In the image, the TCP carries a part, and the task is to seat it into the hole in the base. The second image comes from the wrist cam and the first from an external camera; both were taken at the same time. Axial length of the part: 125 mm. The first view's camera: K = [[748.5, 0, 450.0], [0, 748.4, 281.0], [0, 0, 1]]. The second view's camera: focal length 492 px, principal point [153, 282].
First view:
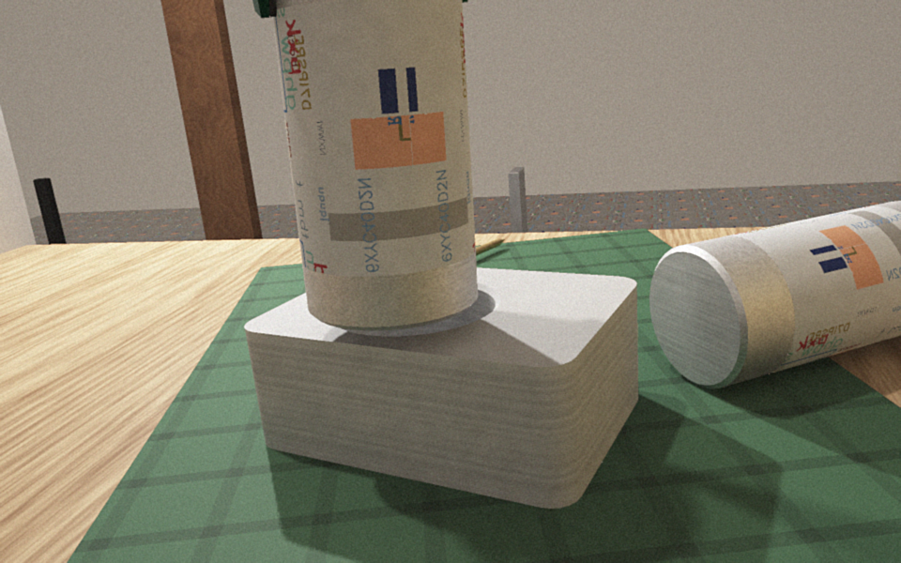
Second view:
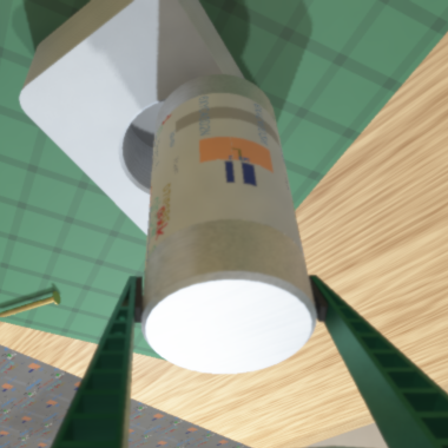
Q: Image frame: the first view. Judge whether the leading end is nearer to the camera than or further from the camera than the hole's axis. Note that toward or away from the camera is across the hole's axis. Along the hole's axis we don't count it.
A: nearer
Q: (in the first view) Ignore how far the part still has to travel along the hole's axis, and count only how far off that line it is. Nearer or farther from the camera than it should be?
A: nearer
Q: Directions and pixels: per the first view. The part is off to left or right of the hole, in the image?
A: Left
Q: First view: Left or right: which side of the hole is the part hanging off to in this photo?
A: left
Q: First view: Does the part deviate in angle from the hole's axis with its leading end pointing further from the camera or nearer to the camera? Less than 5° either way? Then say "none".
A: none
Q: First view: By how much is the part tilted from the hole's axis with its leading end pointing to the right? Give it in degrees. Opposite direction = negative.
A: -2
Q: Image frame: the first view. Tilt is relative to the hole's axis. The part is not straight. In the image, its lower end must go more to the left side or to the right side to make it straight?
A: right
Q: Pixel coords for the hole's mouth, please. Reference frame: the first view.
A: [415, 304]
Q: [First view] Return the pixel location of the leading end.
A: [394, 303]
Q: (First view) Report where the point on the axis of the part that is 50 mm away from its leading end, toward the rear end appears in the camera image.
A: [381, 163]
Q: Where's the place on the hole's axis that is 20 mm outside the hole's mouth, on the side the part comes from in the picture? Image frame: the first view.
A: [409, 256]
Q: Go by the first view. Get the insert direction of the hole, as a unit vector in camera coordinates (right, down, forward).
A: [0.09, 0.95, 0.29]
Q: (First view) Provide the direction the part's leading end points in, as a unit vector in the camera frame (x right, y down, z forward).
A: [0.06, 0.96, 0.27]
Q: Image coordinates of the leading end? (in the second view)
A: [214, 129]
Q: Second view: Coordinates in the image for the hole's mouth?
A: [179, 153]
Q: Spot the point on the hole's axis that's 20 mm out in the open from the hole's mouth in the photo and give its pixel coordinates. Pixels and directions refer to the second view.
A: [179, 175]
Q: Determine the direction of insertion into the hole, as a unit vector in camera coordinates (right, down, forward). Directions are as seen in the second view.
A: [0.01, -0.76, 0.65]
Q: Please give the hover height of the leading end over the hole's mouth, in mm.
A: 10.0 mm
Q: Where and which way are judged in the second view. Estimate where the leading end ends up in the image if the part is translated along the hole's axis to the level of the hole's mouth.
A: [213, 118]
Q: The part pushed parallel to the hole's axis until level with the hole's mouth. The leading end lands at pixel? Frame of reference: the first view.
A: [397, 329]
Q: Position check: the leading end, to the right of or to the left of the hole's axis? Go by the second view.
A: right
